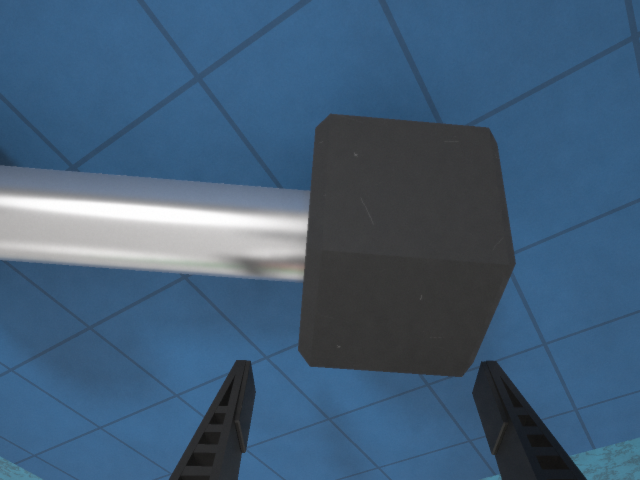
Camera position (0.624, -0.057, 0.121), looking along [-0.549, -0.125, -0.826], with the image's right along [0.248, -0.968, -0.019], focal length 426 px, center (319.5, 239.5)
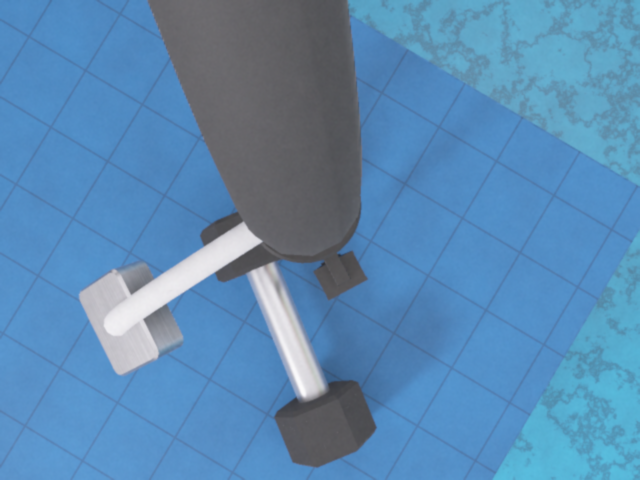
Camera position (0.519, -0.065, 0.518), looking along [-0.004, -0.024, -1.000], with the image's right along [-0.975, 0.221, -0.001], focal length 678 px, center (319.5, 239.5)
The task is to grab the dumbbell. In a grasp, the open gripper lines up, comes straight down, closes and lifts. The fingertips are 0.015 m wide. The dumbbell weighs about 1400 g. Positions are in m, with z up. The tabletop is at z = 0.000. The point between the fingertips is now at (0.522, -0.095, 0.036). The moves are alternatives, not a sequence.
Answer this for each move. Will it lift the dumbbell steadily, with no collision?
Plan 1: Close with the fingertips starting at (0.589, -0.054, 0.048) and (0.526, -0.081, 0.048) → No
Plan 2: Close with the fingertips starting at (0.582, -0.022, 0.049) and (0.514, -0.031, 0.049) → No
